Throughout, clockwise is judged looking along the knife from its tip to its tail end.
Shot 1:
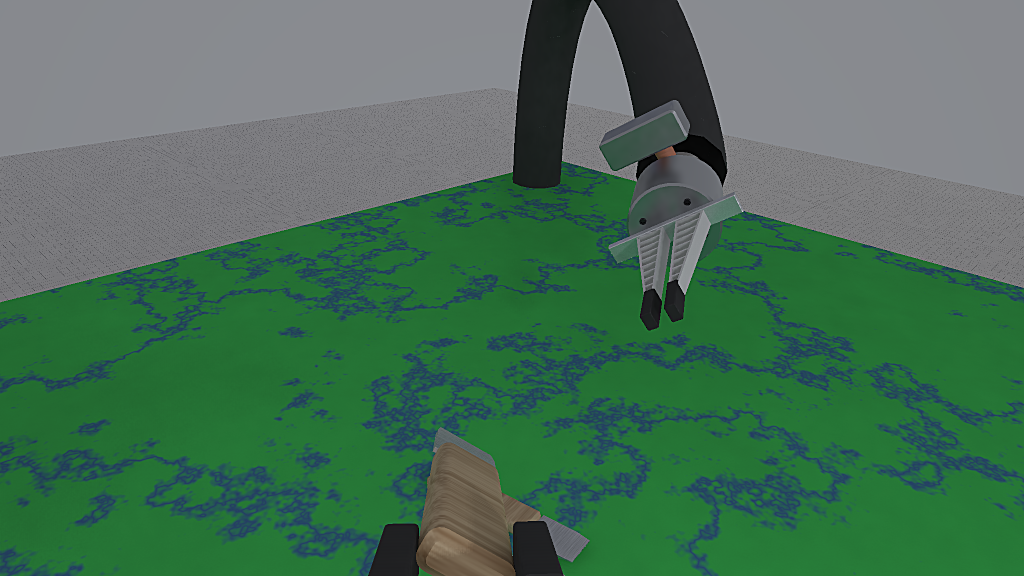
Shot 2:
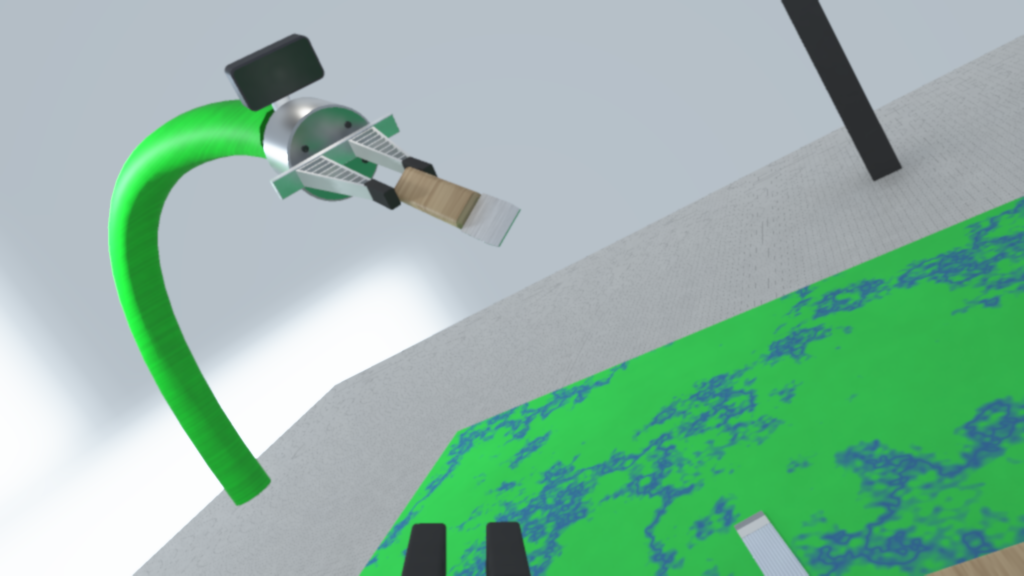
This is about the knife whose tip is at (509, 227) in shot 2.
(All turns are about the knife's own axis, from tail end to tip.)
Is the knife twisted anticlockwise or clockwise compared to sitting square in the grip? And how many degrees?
Anticlockwise, 30°

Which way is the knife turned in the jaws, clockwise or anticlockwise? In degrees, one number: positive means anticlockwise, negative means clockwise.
30
